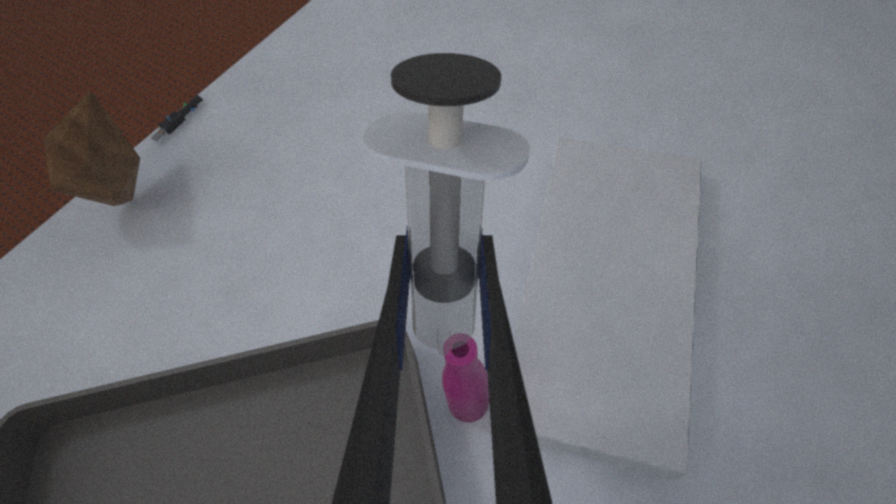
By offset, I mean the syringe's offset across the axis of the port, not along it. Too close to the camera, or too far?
Too close.
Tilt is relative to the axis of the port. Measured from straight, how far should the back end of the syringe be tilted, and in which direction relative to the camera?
17°, toward the camera
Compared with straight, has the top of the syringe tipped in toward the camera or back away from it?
It has tipped 17 degrees back away from the camera.
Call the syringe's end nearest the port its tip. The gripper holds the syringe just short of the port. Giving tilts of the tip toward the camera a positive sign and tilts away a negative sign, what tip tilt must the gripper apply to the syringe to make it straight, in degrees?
-17°
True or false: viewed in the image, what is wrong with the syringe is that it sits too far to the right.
False
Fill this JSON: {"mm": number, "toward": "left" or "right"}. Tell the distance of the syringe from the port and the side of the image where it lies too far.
{"mm": 5.4, "toward": "left"}
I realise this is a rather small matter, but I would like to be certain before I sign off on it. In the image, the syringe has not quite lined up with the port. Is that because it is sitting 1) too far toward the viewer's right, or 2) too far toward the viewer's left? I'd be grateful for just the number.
2
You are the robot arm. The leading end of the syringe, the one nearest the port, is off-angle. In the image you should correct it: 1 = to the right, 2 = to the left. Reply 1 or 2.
1
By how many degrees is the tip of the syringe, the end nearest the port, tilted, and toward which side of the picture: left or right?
8° to the left
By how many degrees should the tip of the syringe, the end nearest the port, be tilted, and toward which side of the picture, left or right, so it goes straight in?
8° to the right
